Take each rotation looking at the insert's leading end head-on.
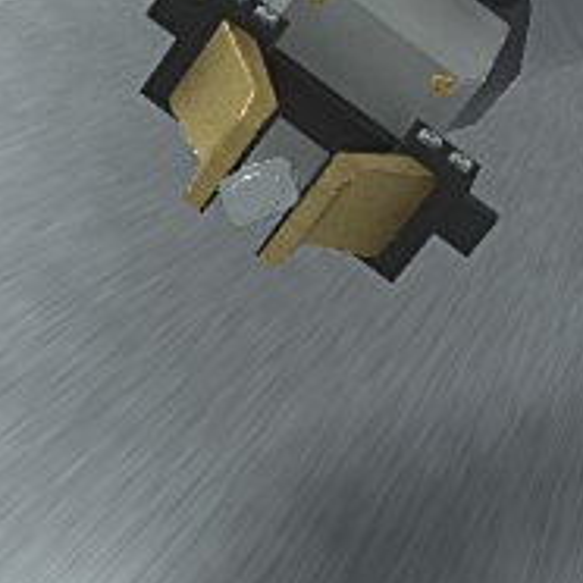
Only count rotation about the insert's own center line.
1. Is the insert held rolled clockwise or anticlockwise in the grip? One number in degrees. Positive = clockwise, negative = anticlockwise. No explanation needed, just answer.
31
